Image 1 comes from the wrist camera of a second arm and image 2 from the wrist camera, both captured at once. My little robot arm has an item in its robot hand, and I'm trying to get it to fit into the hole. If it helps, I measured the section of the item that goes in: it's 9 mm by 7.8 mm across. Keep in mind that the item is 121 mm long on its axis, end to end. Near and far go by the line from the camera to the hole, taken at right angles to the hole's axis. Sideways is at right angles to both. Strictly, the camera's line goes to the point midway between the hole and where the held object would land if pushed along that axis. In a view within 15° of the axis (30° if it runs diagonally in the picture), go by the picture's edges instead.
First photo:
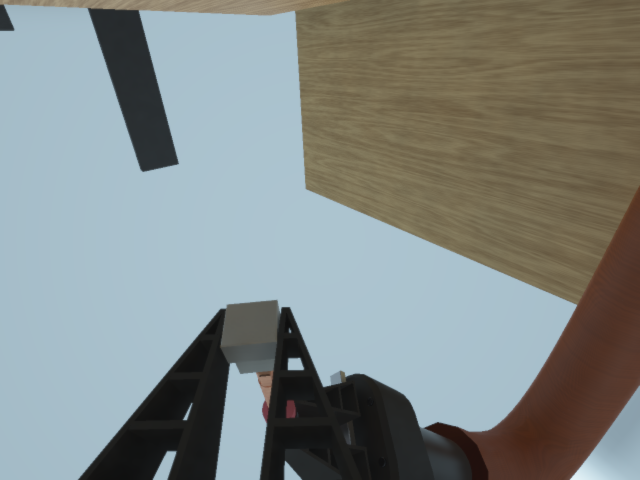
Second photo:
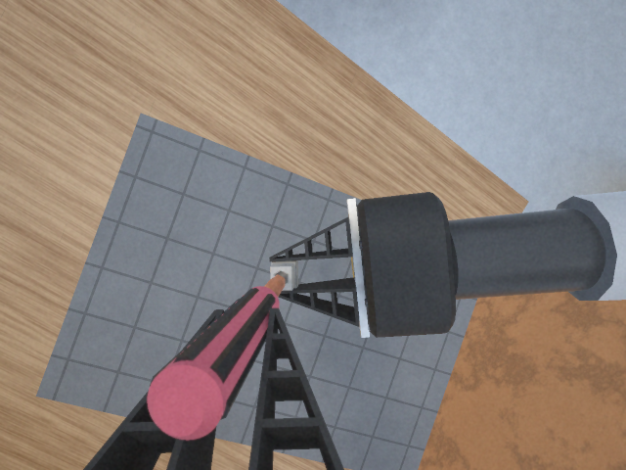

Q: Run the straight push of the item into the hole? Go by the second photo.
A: Yes. It's lined up and straight, so slide it straight in.
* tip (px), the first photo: [264, 366]
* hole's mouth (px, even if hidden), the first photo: [261, 355]
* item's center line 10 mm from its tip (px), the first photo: [268, 376]
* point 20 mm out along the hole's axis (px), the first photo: [268, 377]
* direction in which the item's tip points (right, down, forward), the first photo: [-0.03, -0.73, -0.68]
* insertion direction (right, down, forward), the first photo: [-0.03, -0.73, -0.68]
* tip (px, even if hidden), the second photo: [278, 281]
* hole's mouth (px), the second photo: [281, 278]
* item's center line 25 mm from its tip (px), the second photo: [270, 292]
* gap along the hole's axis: 9.4 mm
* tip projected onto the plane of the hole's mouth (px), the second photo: [281, 278]
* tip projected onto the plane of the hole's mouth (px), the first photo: [261, 355]
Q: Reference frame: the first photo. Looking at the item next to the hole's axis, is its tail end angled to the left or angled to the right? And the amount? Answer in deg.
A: 0 degrees
